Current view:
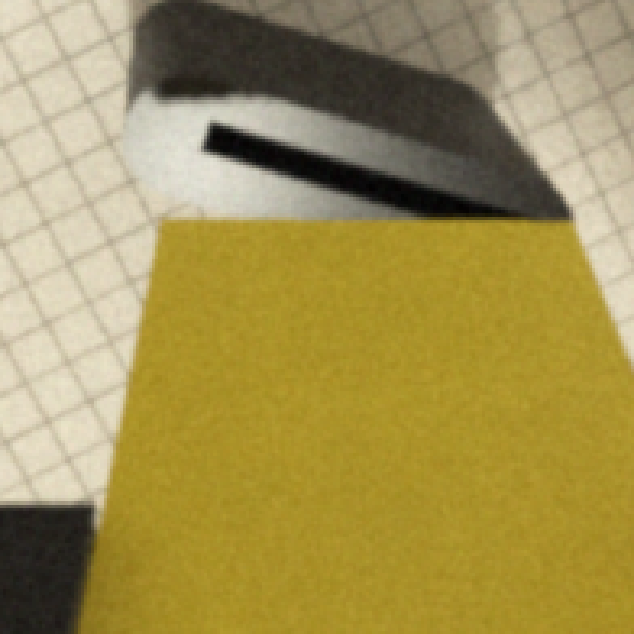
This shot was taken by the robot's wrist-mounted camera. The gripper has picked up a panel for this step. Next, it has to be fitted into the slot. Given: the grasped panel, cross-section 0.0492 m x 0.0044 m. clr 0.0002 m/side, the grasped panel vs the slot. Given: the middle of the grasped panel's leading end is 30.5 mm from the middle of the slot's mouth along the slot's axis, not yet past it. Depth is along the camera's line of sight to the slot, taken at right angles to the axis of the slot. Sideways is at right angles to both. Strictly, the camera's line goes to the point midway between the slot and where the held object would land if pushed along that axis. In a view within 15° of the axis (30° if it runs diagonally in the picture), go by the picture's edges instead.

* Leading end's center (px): (366,235)
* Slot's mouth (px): (370,185)
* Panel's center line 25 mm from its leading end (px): (379,355)
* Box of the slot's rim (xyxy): [199, 120, 535, 247]
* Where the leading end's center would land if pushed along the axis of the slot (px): (335,151)
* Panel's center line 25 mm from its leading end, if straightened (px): (402,330)

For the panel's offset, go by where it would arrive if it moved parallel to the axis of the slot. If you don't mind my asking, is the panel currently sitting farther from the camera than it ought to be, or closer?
closer

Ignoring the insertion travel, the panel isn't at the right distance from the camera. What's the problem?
It's too close to the camera.

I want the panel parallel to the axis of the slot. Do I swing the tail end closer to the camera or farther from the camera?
Closer

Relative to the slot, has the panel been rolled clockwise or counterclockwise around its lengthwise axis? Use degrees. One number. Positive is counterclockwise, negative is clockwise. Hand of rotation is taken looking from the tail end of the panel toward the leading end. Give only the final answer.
19

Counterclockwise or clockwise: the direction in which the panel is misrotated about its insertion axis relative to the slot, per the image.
counterclockwise

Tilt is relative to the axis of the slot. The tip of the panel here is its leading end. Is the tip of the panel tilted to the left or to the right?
The tip is tilted to the right.
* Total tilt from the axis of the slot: 8°
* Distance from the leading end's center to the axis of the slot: 7.1 mm
